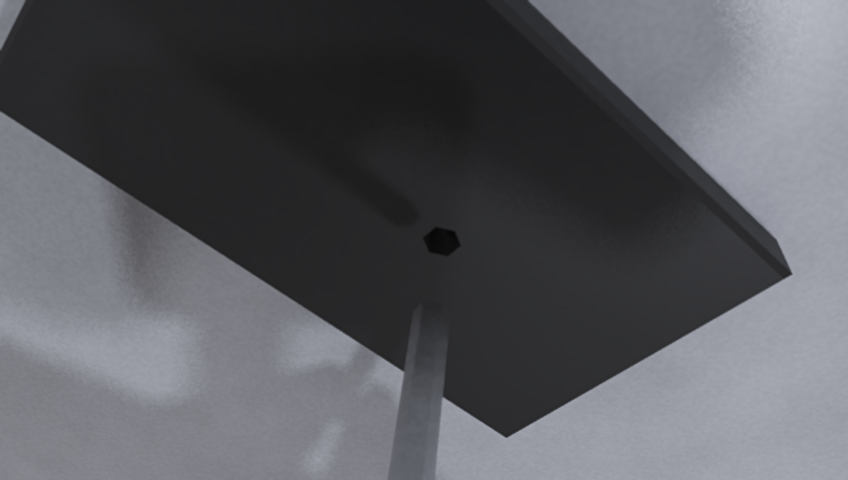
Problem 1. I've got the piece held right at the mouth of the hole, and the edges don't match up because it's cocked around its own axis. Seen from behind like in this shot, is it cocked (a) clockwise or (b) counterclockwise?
b
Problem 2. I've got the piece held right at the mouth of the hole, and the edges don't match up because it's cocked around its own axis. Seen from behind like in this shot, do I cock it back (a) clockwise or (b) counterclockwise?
a
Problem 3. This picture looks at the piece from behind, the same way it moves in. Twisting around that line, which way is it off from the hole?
Counterclockwise.
